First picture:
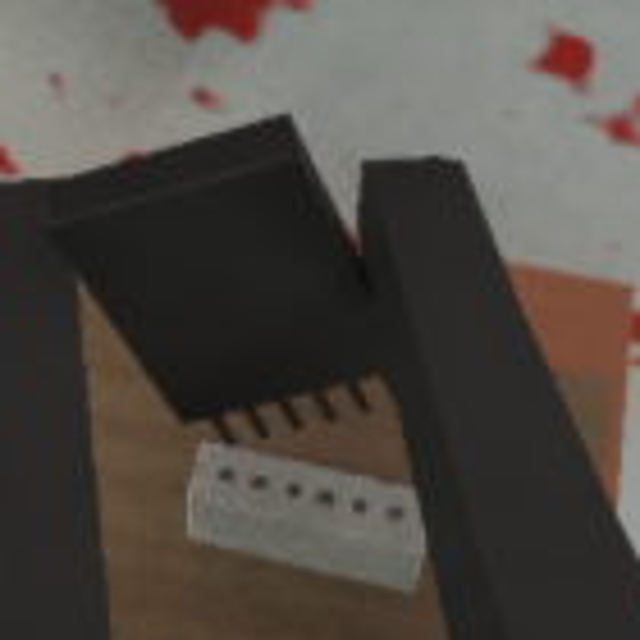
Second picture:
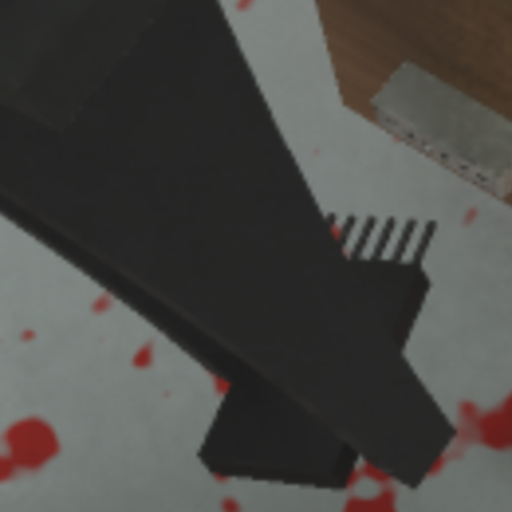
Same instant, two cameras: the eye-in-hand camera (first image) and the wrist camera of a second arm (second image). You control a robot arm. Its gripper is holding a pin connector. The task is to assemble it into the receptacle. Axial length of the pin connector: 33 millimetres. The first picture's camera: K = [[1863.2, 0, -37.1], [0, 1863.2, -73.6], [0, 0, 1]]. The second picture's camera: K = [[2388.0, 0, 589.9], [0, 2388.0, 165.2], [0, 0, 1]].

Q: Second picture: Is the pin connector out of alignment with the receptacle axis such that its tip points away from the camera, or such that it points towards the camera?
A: Away

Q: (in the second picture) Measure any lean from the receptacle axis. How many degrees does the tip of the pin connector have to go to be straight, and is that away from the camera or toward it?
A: 13.6°, toward the camera

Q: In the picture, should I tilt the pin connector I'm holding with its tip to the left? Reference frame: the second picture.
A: No

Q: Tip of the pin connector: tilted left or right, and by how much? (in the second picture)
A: Left by 13.1°

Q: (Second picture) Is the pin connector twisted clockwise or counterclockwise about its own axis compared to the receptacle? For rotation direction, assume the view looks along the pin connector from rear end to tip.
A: Counterclockwise
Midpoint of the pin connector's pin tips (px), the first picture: (315, 421)
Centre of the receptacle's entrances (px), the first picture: (309, 492)
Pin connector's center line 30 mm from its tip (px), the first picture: (181, 196)
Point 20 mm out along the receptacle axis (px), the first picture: (321, 344)
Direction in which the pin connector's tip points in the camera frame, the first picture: [0.40, 0.64, 0.65]
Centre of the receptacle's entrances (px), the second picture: (436, 151)
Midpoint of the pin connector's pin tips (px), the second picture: (382, 218)
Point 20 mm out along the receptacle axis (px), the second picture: (327, 286)
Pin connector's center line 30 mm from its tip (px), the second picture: (280, 448)
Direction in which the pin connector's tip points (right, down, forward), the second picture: [0.30, -0.78, 0.55]
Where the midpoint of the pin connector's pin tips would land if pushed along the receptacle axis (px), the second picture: (436, 151)
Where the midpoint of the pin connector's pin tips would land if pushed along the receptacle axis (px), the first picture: (309, 492)
